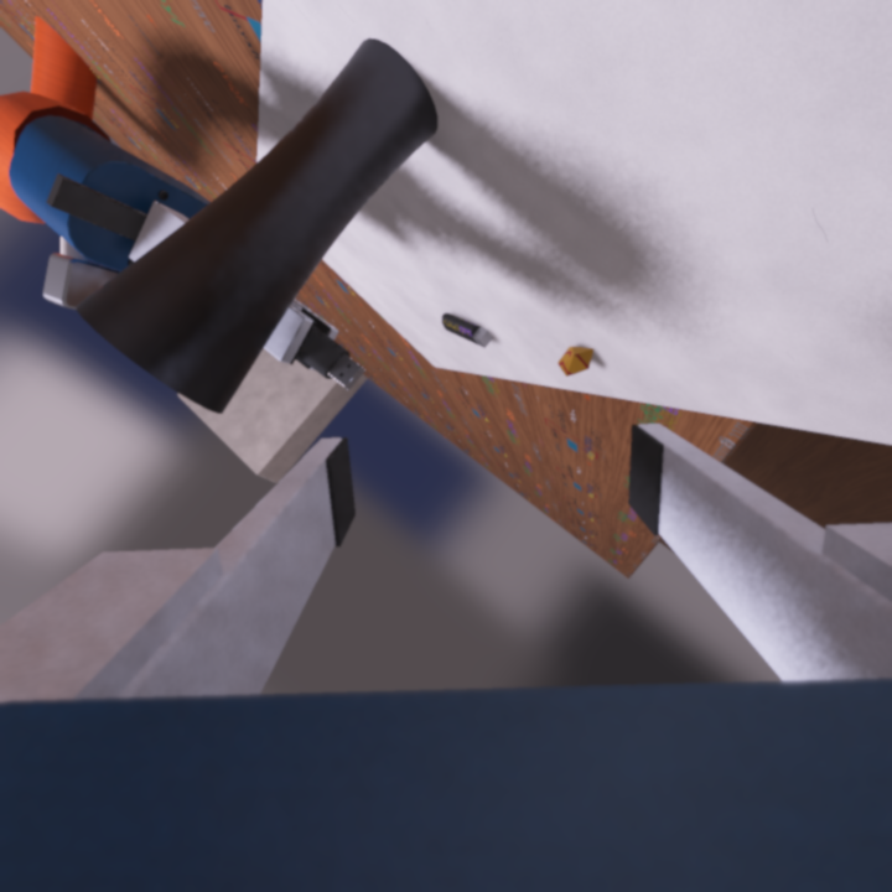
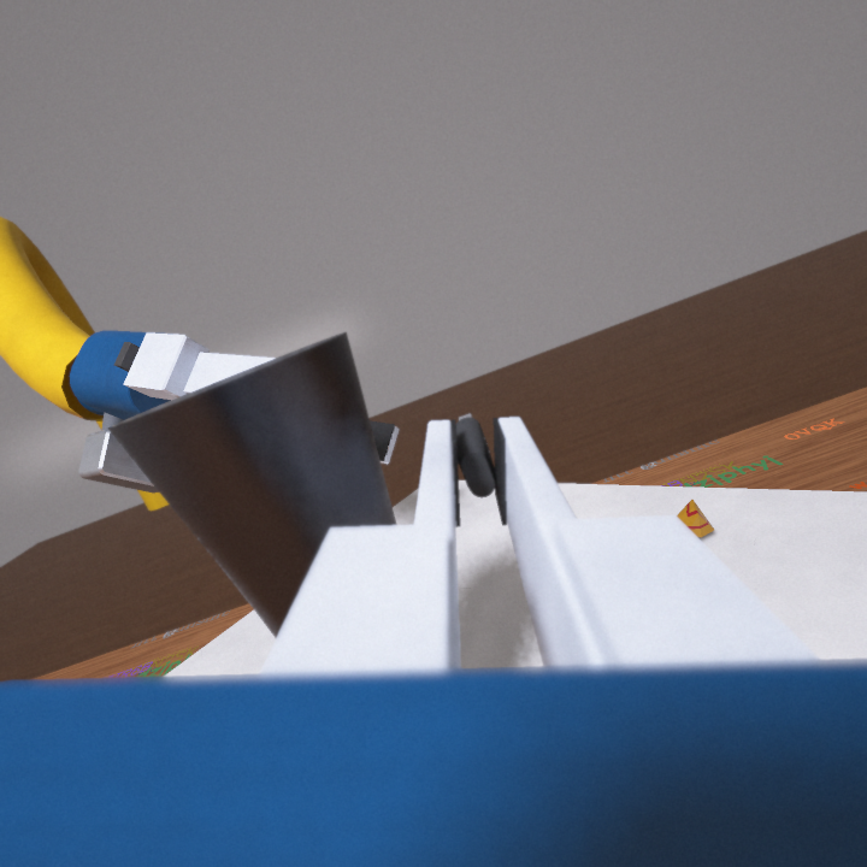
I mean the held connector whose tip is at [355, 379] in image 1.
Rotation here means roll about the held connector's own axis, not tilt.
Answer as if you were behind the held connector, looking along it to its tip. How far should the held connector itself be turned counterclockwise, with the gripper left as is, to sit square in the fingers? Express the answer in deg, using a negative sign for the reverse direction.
-18
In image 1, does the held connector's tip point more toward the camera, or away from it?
Toward
